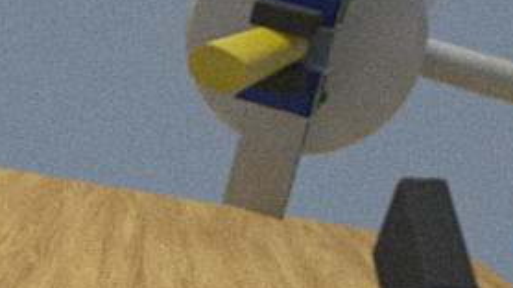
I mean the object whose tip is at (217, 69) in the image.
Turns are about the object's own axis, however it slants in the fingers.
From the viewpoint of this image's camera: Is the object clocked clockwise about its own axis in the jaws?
yes

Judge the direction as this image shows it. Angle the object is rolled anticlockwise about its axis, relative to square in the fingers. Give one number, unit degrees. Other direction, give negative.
-12

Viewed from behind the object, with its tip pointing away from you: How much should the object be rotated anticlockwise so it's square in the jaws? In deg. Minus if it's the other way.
-12

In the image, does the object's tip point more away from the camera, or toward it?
toward
